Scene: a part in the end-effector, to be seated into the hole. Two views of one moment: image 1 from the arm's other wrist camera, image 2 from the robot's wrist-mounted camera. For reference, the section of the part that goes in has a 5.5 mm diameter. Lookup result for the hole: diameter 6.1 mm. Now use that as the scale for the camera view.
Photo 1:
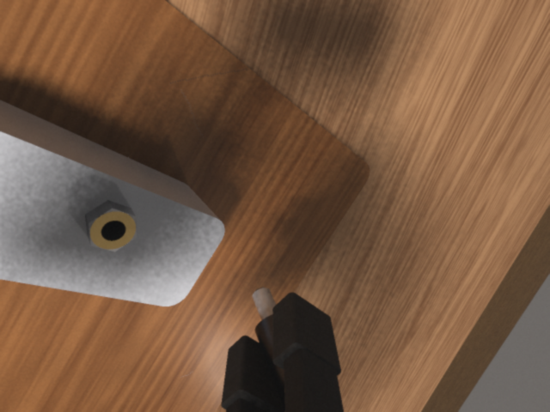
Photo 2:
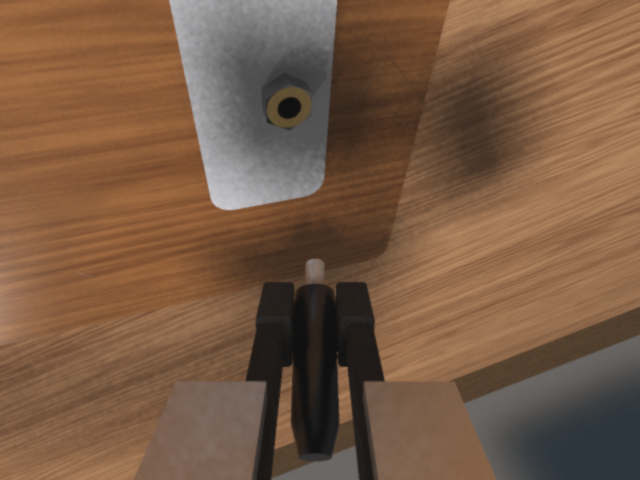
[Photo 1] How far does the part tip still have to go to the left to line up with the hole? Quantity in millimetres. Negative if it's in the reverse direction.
22.9
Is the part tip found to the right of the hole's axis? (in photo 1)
yes
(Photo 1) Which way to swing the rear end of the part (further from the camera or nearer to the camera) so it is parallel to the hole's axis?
nearer
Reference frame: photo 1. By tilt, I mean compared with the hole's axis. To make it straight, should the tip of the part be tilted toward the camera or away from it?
The tip should be tilted 9.3° away from the camera.
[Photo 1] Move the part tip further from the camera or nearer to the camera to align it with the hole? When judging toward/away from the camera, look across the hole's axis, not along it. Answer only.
nearer
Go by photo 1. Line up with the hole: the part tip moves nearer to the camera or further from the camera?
nearer
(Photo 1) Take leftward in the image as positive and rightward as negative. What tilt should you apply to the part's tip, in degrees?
14.1°
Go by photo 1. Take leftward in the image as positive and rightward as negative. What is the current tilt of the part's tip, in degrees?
-14.1°
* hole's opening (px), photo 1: [113, 230]
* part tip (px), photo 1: [260, 291]
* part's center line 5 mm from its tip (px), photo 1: [266, 305]
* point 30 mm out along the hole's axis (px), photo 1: [147, 303]
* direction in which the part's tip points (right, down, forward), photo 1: [-0.36, -0.67, 0.65]
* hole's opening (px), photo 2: [289, 108]
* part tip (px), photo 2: [315, 262]
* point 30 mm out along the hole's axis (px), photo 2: [327, 192]
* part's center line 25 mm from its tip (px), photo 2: [315, 341]
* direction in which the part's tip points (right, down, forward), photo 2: [0.00, -0.78, 0.62]
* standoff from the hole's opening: 18.2 mm
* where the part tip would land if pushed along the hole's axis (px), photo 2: [298, 217]
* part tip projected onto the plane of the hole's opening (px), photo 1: [231, 258]
